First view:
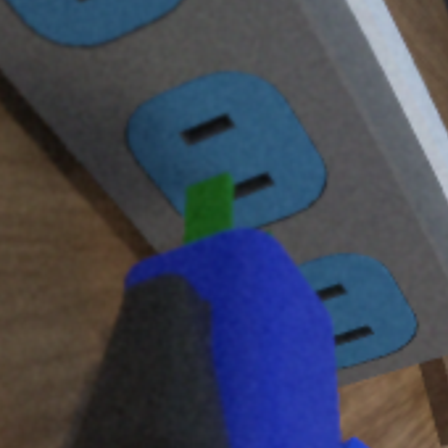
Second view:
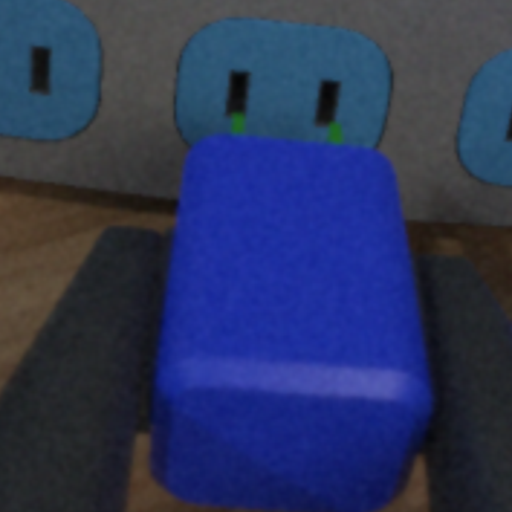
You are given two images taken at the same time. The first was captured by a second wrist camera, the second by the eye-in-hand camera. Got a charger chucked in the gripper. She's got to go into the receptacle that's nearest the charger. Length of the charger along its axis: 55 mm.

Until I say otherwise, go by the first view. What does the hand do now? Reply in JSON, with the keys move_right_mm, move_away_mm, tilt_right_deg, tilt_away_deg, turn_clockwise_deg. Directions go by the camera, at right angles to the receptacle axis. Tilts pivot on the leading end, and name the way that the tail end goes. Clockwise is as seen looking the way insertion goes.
{"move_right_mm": -0.3, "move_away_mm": -0.1, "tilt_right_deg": 1, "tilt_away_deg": -1, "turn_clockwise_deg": 0}

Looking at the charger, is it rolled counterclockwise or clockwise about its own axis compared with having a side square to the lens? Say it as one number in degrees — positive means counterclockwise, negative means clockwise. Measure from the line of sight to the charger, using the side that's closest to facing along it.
27
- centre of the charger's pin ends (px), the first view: x=231, y=210
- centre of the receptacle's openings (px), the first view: x=228, y=159
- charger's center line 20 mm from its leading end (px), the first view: x=231, y=324
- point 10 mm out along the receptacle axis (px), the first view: x=228, y=207
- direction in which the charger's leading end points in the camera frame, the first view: [0.02, -0.80, 0.60]
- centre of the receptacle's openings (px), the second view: x=282, y=99
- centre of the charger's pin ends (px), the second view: x=284, y=137
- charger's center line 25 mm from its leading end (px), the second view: x=285, y=254
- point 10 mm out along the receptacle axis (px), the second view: x=282, y=136
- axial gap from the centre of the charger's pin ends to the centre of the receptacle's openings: 10.5 mm
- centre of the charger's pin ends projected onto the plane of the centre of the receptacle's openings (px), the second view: x=284, y=98
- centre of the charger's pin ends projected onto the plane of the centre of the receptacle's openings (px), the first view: x=230, y=159

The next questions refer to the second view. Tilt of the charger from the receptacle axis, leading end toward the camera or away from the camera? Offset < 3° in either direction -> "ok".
ok

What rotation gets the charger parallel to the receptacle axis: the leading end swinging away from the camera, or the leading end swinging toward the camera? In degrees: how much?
1° away

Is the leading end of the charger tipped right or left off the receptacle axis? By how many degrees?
0°
